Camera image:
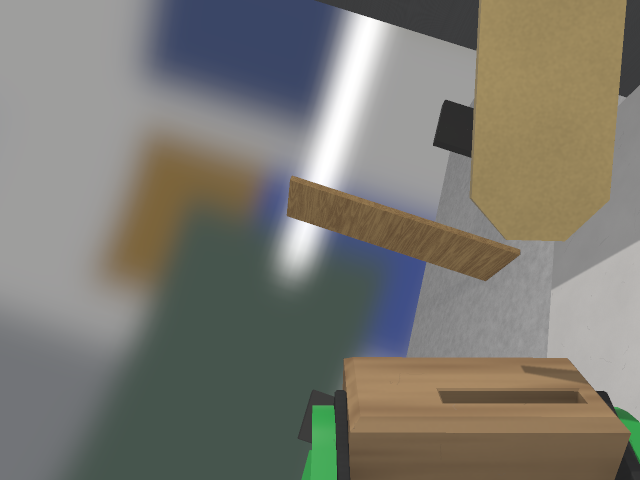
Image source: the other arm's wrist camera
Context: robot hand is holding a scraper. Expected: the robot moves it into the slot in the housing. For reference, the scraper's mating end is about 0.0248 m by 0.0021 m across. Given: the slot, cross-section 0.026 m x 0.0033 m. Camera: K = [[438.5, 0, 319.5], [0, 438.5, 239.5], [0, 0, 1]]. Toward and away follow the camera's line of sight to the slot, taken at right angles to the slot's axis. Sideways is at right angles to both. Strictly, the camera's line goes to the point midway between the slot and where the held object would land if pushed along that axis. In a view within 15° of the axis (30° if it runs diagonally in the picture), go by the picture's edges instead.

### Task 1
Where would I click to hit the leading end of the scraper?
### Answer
(534, 240)
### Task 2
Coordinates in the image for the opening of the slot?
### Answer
(512, 395)
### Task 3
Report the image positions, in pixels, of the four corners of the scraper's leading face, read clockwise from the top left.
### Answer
(504, 239), (562, 240), (565, 241), (506, 239)
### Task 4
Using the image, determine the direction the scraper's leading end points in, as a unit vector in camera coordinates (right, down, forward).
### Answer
[-0.01, 0.99, 0.11]
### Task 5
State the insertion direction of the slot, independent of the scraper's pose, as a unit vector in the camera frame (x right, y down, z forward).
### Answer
[-0.01, 0.93, 0.38]
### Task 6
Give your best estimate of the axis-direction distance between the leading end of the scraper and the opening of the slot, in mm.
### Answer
24.1 mm
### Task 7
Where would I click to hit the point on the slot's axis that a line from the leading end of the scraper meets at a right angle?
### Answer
(538, 276)
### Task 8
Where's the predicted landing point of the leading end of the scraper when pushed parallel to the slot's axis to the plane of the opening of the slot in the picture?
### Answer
(512, 344)
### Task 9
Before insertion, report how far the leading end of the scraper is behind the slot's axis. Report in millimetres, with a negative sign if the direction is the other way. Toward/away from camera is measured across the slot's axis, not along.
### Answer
17.0
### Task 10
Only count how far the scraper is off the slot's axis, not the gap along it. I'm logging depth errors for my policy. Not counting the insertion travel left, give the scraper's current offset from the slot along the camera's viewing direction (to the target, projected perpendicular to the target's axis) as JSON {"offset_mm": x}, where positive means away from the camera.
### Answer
{"offset_mm": 17.0}
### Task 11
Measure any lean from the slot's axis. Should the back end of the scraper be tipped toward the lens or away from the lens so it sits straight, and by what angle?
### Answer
Toward the lens, 14°
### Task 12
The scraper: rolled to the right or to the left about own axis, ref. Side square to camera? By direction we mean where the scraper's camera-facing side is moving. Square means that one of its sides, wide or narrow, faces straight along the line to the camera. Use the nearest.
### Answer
Right
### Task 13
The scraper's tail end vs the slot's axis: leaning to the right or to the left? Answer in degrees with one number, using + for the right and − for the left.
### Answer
-7
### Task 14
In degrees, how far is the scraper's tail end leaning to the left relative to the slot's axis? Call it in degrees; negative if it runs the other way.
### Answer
7
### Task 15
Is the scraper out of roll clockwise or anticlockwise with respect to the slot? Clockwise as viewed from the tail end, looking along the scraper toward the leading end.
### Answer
Clockwise
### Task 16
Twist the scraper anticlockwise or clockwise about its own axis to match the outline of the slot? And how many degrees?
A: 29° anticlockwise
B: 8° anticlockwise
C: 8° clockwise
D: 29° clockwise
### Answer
B
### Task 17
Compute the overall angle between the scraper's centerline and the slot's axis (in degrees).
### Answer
16°
